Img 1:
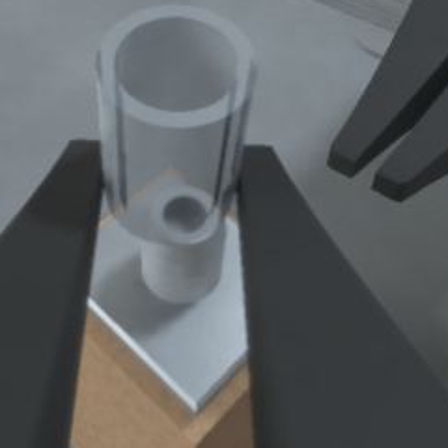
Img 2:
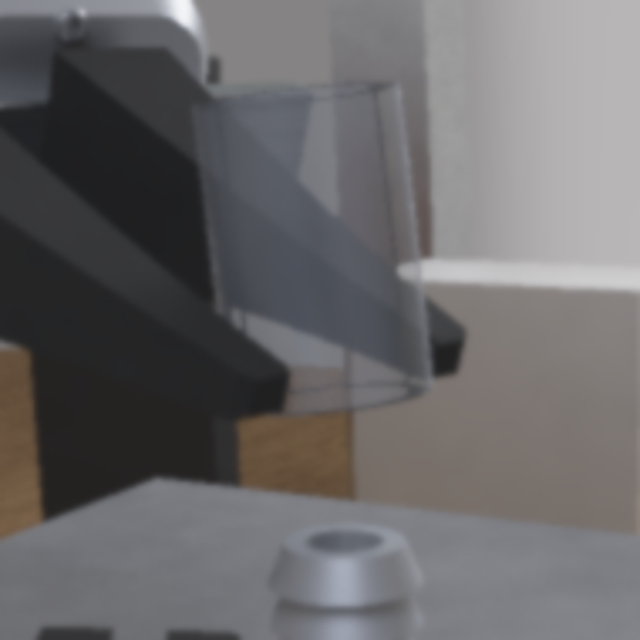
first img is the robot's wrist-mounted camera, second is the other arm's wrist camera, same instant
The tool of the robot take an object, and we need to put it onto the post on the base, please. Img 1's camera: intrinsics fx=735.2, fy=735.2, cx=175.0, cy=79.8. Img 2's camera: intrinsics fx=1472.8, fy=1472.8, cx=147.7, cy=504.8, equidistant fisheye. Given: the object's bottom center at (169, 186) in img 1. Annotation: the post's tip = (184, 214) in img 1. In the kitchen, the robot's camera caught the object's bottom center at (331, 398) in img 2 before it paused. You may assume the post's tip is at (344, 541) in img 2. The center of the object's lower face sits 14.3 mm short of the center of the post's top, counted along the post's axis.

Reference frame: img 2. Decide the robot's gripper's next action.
Swing the object's rear end 4° to the right and 3° nearer to the camera, pivoting on its bottom. Shift the object 1.0 mm to the right and 5.3 mm nearer to the camera. Then guide it straight on.
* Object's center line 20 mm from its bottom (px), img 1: (173, 116)
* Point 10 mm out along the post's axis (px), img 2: (342, 448)
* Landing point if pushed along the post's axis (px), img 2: (334, 527)
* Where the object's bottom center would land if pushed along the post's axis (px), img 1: (168, 233)
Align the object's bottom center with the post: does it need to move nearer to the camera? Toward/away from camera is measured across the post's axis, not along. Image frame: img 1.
No
